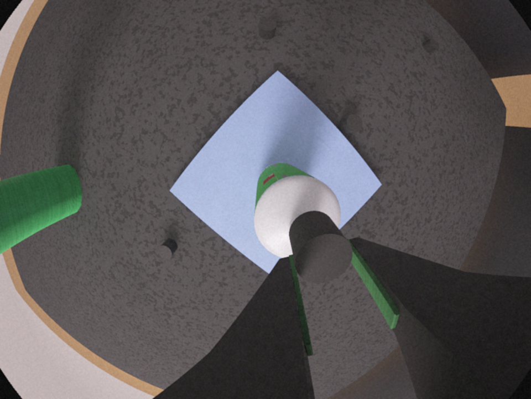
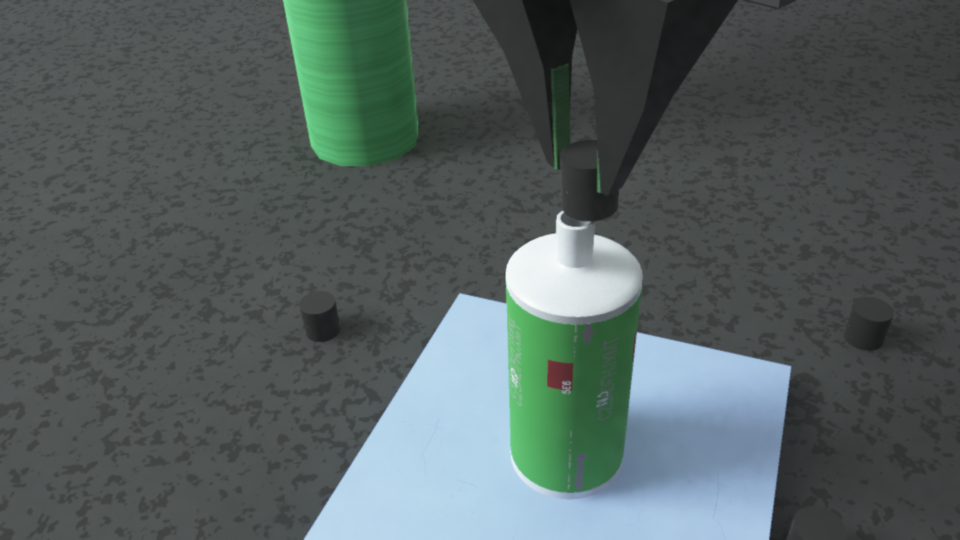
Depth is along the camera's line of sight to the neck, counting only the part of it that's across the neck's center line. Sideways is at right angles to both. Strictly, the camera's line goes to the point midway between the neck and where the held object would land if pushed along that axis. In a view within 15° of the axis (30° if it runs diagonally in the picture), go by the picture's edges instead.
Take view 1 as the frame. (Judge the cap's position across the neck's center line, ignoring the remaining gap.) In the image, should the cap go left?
Yes
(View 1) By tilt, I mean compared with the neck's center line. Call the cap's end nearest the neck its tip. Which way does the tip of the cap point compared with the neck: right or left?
Right
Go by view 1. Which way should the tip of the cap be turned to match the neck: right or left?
Left
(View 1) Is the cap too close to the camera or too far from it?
Too close
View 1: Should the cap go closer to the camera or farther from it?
Farther
